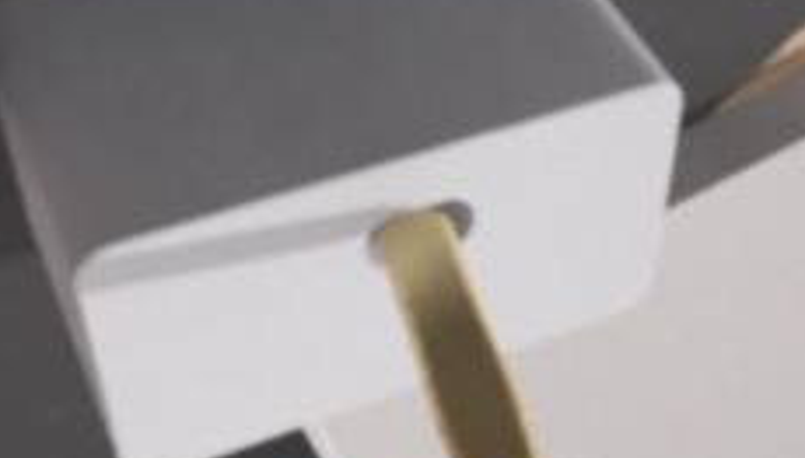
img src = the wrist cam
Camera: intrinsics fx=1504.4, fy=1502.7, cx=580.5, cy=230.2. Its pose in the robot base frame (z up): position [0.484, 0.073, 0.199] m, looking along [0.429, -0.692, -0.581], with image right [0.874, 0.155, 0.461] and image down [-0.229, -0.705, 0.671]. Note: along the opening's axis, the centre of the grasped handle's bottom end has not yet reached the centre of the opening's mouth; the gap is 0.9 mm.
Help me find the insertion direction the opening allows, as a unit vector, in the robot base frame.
[0.00, 0.00, -1.00]
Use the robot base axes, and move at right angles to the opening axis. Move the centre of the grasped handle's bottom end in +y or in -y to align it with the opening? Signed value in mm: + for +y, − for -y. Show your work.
Move right ≈ 0.3 mm, along [0.90, 0.43, 0.00]
Move away from the camera ≈ 5.8 mm, along [0.43, -0.90, 0.00]
y: 0.3 × 0.43 + 5.8 × -0.9 = -5.1 mm
Answer: -5.1
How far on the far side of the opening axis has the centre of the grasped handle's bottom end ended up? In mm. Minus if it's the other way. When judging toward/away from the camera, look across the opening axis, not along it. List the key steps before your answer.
Leading end at (408, 218), opening at (420, 235)
Gap along the axis ≈ 0.9 mm
Pushed straight in, it lands at (405, 214)
Its miss has a component of 24.8 px towards the camera
Scale that way ≈ 4.25 px/mm
Offset = 24.8 / 4.25 = 5.8 mm
Answer: -5.8
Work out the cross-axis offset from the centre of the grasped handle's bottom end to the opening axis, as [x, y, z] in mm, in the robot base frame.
[2.7, -5.2, 0.0]
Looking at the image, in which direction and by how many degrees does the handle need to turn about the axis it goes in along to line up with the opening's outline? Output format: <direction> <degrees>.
clockwise 9
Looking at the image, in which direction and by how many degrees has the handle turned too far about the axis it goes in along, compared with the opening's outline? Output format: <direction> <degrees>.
counterclockwise 9
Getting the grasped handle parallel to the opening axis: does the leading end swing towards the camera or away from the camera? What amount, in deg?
towards, 19°
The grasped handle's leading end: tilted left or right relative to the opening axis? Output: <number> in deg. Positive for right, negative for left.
6
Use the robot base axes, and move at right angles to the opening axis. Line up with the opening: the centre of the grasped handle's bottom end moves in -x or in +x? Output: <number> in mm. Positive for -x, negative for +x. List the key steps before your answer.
Move right ≈ 0.3 mm, along [0.90, 0.43, 0.00]
Move away from the camera ≈ 5.8 mm, along [0.43, -0.90, 0.00]
x: 0.3 × 0.9 + 5.8 × 0.43 = 2.8 mm
Answer: -2.8
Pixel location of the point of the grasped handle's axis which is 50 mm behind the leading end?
(482, 425)
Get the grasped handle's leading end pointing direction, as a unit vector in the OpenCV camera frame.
[-0.27, -0.50, 0.82]
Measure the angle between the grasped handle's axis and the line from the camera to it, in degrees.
32°
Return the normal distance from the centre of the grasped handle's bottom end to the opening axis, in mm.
5.8 mm
